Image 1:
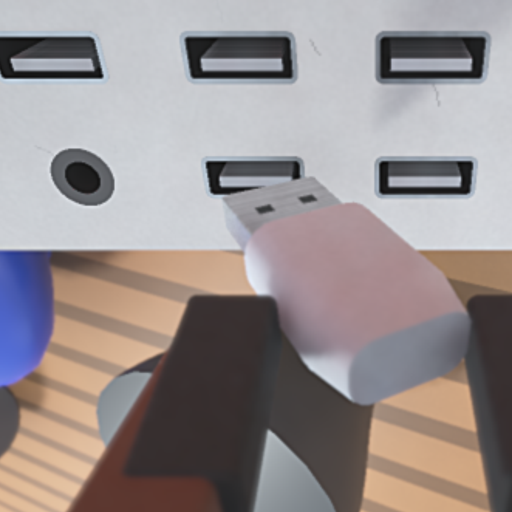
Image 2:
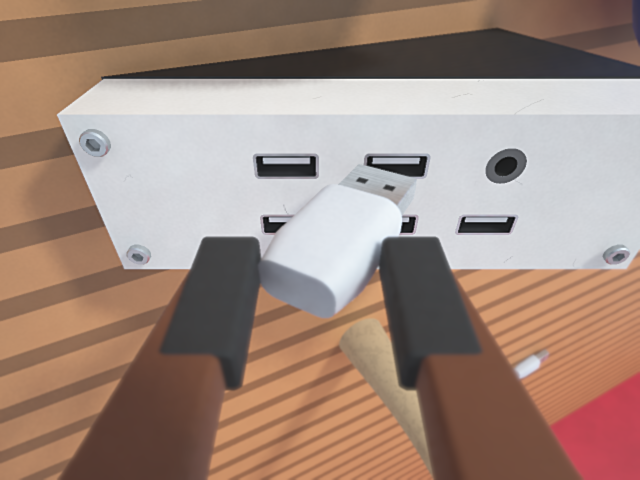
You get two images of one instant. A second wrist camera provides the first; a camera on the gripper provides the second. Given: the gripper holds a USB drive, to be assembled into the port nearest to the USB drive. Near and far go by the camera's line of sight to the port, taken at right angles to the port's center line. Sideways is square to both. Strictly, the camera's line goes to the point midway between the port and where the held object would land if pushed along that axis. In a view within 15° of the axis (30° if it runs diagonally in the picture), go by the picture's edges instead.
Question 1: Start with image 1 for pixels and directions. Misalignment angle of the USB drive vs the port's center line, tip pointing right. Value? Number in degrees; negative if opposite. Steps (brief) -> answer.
Tip at (270, 201)
30 mm back along its center line: (393, 337)
If it were straight, that would be at (221, 362)
The difference has a component of 154.8 px right
At about 11.39 px/mm, that's 154.8 / 11.39 = 13.6 mm
Its rear end leans asin(13.6 / 30) = 27° that way, so its tip points left
=> -27
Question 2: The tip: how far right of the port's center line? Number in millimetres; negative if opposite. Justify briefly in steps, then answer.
Tip at (270, 201), port at (254, 177)
Gap along the axis ≈ 6.3 mm
Pushed straight in, it lands at (276, 180)
Its miss has a component of 22.0 px right
Scale that way ≈ 7.75 px/mm
Offset = 22.0 / 7.75 = 2.8 mm
=> 2.8
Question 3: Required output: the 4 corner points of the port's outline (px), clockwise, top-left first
(204, 160), (299, 160), (301, 194), (210, 194)
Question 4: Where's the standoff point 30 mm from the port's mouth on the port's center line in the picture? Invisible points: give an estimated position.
(203, 314)
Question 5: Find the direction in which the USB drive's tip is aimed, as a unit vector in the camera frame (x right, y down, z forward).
[-0.49, -0.52, 0.70]
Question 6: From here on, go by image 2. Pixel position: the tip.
(386, 180)
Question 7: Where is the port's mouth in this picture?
(396, 166)
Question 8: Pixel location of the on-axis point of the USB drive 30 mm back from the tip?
(307, 275)
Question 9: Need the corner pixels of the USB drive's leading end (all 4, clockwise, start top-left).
(358, 163), (417, 178), (414, 199), (357, 183)
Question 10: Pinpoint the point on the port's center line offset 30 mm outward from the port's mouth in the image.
(426, 266)
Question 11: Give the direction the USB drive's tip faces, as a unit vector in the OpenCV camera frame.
[0.49, -0.55, 0.68]
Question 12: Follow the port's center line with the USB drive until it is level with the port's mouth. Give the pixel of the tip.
(382, 165)
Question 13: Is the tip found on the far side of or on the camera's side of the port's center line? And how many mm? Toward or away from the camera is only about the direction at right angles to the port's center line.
Camera's side, 1.3 mm
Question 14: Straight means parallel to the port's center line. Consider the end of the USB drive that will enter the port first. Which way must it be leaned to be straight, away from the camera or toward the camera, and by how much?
Toward the camera, 11°
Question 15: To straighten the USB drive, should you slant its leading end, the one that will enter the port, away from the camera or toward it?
toward
